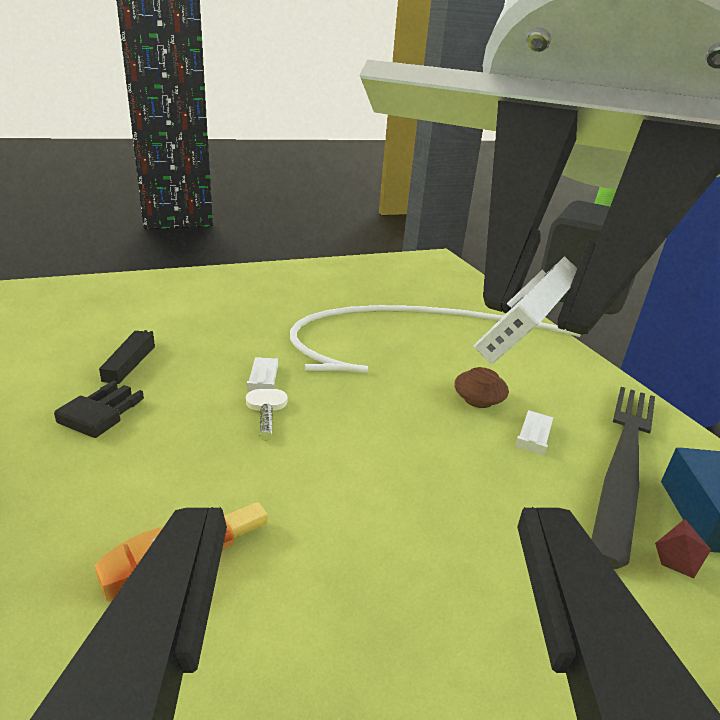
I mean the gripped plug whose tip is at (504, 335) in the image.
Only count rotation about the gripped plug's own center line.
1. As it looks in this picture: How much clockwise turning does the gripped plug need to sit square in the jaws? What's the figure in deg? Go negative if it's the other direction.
-31
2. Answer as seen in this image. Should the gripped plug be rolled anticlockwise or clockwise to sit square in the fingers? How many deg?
31 degrees anticlockwise
